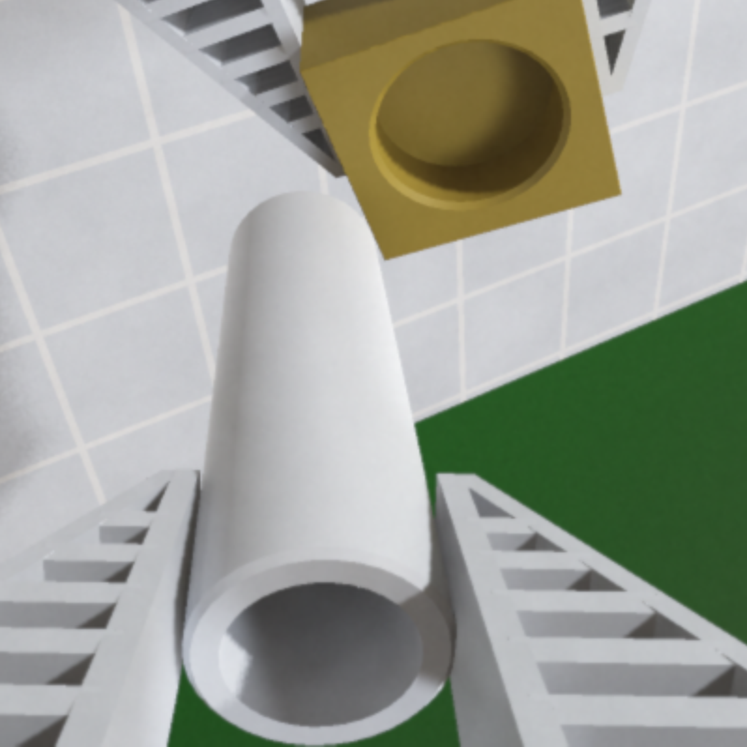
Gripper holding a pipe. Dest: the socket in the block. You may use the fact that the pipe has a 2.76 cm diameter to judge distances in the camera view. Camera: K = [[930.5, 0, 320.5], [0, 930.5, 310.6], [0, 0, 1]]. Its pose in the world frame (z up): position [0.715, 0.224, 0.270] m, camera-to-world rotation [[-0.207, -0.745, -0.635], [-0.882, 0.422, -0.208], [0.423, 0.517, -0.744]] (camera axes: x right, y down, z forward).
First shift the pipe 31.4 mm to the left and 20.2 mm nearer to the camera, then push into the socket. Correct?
Not yet. That move goes the wrong way. Tilt the pipe's back end 4° to the left and 16° further from the camera, pivoting on its tip. Shift the pipe 31.4 mm to the right and 20.2 mm nearer to the camera. Then guide it straight in.

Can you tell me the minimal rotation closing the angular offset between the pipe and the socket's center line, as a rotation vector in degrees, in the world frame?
[-6, -14, 7]

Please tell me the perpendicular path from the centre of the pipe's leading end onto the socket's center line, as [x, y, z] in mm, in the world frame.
[16.3, -29.4, 16.3]

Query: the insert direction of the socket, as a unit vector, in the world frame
[0.06, -0.46, -0.89]

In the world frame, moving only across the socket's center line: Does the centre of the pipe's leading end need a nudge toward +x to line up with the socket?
Yes
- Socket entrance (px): [469, 131]
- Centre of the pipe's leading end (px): [302, 260]
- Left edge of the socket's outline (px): [375, 137]
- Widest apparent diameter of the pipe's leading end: 147 px
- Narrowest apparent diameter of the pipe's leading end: 132 px
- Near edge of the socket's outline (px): [471, 45]
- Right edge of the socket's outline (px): [564, 124]
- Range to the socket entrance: 16.9 cm
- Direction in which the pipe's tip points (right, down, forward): [-0.04, -0.47, 0.88]
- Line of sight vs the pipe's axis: 25°
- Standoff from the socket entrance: 8.8 mm
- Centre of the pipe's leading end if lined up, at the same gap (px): [474, 160]
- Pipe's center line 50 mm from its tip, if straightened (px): [292, 481]
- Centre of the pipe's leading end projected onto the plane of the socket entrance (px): [304, 230]
